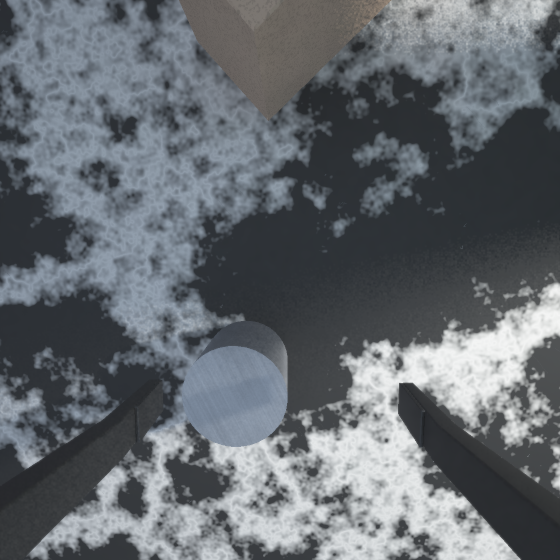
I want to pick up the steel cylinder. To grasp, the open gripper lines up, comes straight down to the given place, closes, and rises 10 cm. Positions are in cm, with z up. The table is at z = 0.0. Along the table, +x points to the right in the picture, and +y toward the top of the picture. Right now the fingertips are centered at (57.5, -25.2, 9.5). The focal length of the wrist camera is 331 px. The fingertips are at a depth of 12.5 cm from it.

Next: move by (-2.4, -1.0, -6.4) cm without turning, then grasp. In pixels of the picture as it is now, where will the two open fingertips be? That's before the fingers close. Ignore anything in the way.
(164, 360) and (318, 362)

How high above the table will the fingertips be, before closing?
3.2 cm

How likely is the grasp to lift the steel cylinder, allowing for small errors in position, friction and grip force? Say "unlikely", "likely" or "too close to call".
likely

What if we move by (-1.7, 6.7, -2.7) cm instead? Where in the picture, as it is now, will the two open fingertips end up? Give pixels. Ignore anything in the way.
(142, 221) and (345, 221)

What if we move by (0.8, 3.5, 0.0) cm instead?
(181, 304) and (424, 306)

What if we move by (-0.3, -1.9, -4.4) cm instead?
(191, 390) and (363, 392)
